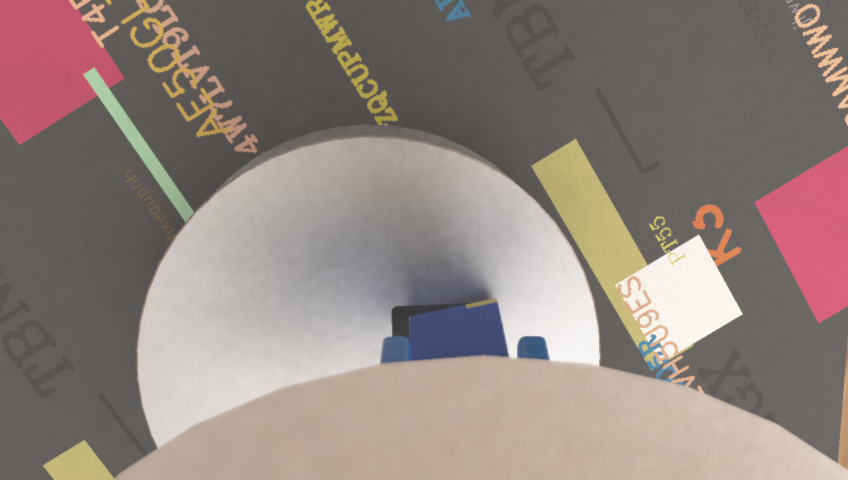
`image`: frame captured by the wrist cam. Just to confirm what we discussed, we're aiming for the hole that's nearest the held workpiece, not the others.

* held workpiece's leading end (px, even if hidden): (455, 320)
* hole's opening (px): (440, 323)
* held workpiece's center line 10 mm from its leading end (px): (458, 348)
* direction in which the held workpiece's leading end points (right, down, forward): [-0.02, -0.39, 0.92]
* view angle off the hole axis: 18°
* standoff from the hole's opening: 1 mm
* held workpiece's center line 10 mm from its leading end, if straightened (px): (462, 338)
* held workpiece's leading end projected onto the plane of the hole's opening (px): (455, 318)

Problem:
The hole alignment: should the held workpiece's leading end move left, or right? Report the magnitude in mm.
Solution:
3 mm left

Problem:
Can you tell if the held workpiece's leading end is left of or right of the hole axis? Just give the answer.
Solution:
right

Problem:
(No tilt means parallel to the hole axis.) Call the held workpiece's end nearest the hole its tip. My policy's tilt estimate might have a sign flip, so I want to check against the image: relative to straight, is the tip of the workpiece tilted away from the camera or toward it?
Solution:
The tip is tilted toward the camera.

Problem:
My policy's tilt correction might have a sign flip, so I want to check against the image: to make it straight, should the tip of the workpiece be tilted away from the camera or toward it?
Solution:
The tip should be tilted away from the camera.

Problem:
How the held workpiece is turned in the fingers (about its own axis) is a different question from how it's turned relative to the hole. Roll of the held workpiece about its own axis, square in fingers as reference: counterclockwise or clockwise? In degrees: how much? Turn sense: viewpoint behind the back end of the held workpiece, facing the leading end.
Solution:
12° counterclockwise

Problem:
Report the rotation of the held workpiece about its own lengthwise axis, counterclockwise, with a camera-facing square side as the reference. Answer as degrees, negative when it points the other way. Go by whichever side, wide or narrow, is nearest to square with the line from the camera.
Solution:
+7

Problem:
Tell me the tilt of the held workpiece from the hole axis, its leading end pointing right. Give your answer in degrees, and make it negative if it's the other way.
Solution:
+6

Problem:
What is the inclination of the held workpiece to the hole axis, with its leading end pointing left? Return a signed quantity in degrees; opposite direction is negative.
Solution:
-6

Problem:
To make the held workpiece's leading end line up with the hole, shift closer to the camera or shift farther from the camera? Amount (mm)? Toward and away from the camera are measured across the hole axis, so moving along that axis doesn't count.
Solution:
0 mm

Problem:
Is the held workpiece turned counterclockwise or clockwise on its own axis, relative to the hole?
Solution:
counterclockwise

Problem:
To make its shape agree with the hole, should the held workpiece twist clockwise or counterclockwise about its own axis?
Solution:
clockwise
